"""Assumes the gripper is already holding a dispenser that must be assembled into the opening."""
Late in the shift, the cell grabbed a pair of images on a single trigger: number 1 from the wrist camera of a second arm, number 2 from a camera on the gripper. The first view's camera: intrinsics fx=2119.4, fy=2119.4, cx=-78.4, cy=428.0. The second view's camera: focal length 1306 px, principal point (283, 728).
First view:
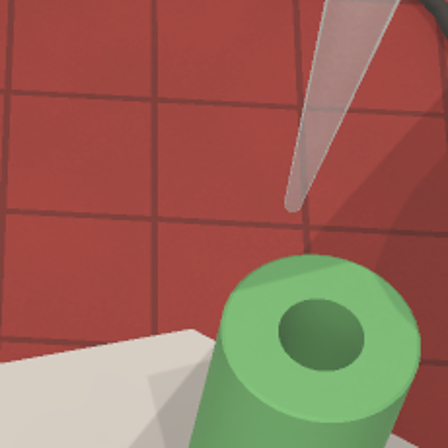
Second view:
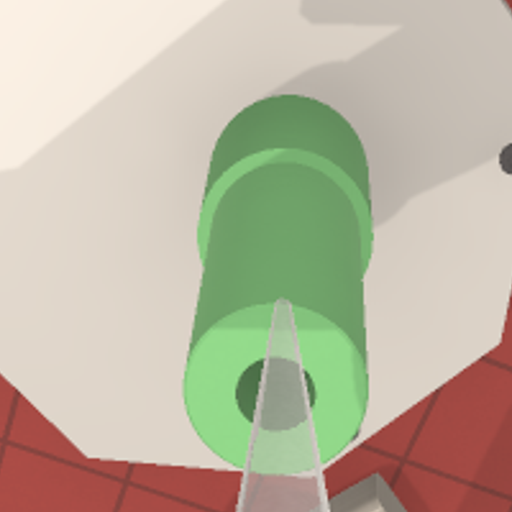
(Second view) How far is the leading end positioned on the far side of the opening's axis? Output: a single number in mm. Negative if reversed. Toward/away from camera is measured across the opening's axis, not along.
-14.1

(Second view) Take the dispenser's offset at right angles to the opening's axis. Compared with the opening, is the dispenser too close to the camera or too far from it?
Too close

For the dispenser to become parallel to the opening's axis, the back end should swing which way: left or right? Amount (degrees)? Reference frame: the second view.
left, 1.4°

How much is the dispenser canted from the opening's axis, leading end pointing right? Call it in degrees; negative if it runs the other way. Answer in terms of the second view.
-1.4
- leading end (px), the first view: (292, 206)
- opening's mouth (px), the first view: (321, 334)
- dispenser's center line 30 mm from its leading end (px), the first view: (348, 37)
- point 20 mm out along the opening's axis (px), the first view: (354, 234)
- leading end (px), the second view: (283, 306)
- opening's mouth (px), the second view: (275, 394)
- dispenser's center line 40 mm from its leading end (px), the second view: (283, 492)
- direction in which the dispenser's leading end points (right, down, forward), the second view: [0.00, -0.67, 0.75]
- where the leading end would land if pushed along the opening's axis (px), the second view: (284, 284)
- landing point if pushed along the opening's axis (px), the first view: (283, 237)

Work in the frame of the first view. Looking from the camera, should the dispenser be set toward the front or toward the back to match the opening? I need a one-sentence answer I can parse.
It should be set toward the front.
